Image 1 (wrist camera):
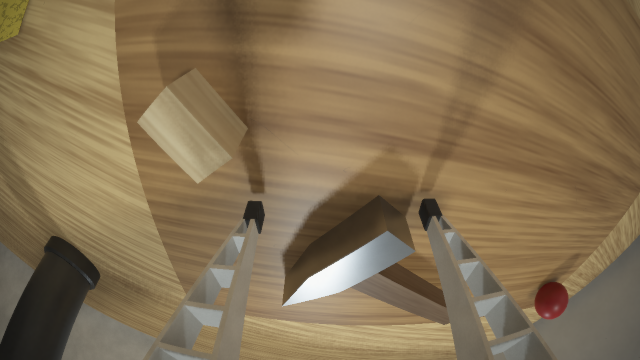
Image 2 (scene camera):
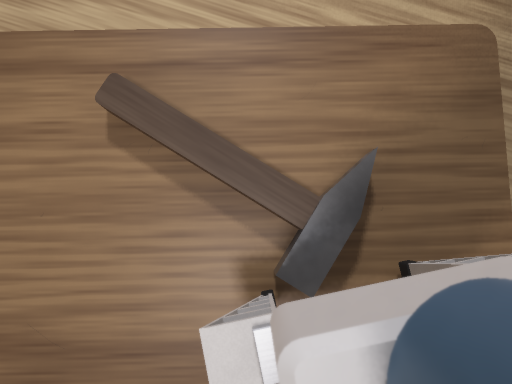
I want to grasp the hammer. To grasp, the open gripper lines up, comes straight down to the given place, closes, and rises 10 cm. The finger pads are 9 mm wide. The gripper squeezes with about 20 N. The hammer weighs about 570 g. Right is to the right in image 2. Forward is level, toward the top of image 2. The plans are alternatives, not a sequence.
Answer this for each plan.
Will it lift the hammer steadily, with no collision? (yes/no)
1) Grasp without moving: no
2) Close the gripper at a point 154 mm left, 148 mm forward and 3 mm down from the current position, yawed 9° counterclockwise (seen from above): no
